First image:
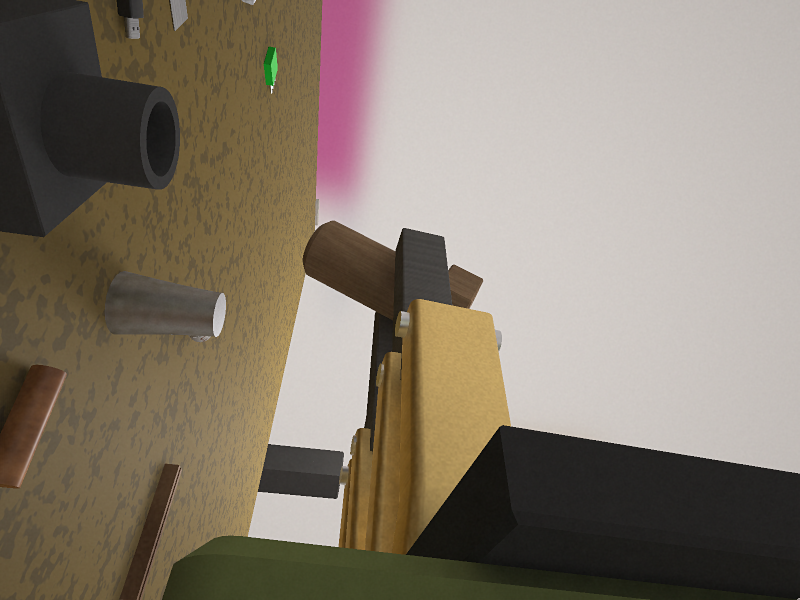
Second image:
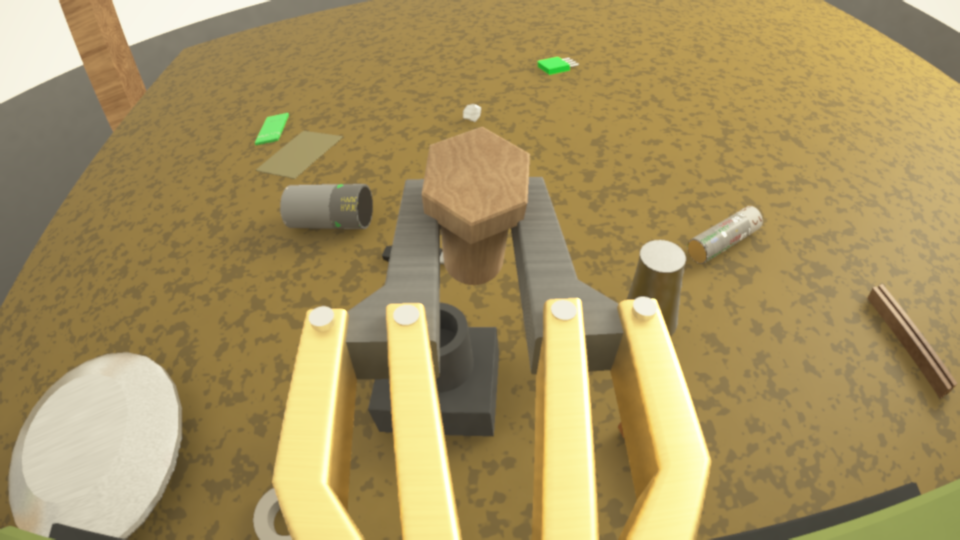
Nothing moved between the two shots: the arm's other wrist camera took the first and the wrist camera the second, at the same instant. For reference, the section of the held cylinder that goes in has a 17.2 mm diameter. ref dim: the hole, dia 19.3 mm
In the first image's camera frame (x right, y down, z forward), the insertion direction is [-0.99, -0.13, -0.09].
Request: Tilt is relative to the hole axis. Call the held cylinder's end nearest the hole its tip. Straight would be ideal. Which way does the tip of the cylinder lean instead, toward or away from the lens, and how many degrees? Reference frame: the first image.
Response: Away from the lens, 17.0°

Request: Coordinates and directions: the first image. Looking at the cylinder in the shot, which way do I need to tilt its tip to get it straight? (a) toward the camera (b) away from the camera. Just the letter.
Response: a

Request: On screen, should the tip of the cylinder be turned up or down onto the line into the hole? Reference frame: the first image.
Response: down

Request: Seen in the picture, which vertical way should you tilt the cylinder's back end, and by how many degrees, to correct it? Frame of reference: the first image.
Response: Up, 17.3°

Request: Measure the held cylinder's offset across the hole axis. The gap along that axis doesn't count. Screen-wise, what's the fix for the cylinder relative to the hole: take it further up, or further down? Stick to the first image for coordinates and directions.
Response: Take it further up on the screen.

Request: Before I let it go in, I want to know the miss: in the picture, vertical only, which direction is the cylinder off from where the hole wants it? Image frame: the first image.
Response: Down
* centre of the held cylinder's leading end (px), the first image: [315, 245]
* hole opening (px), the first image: [161, 139]
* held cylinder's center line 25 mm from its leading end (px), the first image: [393, 285]
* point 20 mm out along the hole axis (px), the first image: [238, 151]
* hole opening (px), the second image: [431, 328]
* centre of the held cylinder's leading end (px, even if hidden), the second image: [473, 259]
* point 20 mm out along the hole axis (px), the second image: [422, 291]
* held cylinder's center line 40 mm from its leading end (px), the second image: [476, 187]
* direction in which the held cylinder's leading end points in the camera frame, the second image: [-0.03, 0.38, 0.92]
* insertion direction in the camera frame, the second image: [0.09, 0.71, 0.70]
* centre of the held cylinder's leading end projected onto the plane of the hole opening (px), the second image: [485, 349]
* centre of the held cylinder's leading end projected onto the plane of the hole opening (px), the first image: [158, 223]

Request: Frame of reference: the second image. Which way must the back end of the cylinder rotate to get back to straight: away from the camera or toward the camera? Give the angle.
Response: Away from the camera, 24.0°

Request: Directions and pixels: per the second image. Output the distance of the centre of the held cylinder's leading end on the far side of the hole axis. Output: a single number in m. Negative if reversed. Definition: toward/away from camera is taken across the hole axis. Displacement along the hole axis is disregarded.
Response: -0.0139

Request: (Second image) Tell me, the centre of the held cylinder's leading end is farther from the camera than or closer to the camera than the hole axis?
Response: closer
